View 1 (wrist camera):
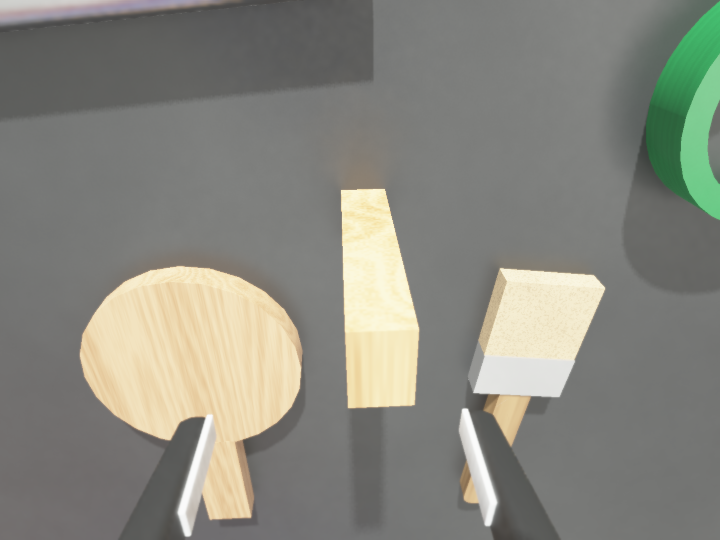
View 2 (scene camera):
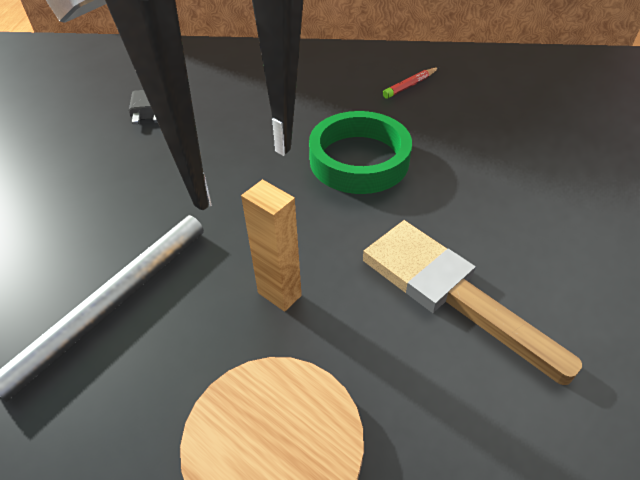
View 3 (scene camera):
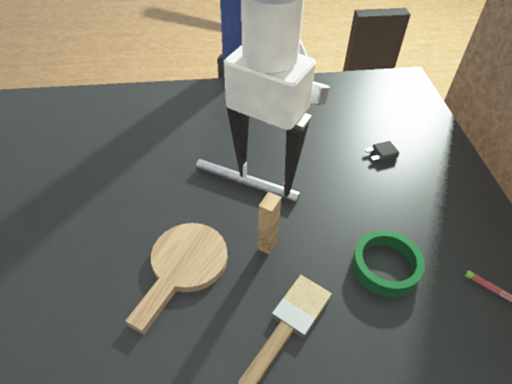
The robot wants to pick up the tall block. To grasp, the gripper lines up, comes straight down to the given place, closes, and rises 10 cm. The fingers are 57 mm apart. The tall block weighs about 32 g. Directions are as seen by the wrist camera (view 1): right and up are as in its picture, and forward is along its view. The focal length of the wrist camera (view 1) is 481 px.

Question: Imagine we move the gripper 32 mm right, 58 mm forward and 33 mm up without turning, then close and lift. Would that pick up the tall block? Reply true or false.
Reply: false
